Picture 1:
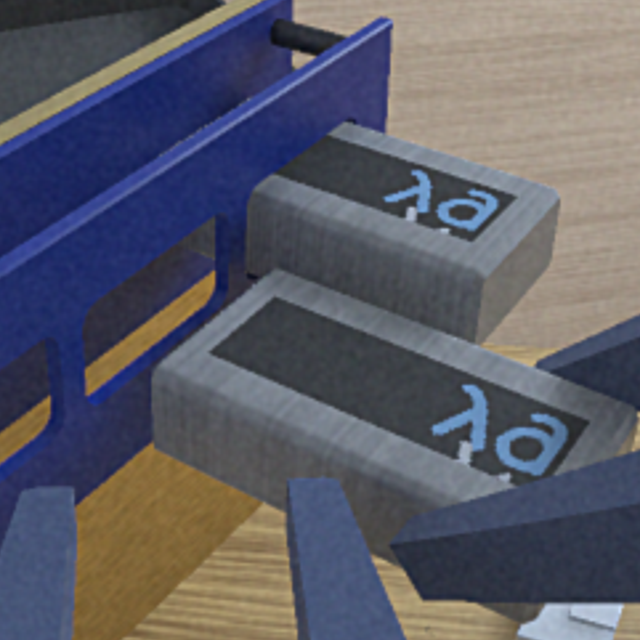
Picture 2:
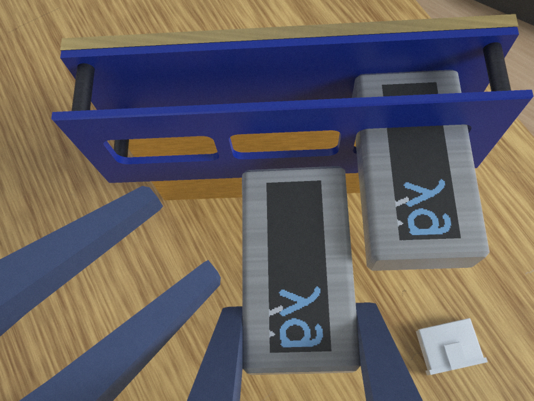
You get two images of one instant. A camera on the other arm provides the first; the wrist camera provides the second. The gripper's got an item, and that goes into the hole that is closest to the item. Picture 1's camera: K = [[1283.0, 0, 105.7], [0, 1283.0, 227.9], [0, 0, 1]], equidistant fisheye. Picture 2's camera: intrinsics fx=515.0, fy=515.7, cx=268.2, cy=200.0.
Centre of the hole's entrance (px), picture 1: (161, 306)
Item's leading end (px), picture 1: (213, 354)
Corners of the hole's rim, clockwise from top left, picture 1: (81, 311), (229, 205), (228, 301), (88, 413)
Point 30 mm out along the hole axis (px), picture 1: (340, 382)
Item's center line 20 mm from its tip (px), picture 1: (330, 405)
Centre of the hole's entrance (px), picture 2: (285, 145)
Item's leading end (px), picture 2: (293, 176)
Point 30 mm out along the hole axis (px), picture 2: (288, 238)
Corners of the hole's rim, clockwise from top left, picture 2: (227, 134), (341, 129), (337, 155), (234, 159)
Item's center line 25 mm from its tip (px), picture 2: (296, 252)
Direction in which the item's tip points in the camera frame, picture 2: [-0.02, -0.94, 0.35]
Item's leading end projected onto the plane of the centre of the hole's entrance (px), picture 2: (292, 154)
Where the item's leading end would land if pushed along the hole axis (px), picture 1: (171, 336)
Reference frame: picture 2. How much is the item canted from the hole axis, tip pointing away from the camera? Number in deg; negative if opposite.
0
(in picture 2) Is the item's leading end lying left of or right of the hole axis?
Right
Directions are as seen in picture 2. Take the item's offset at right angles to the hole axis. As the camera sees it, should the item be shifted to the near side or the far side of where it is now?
the near side
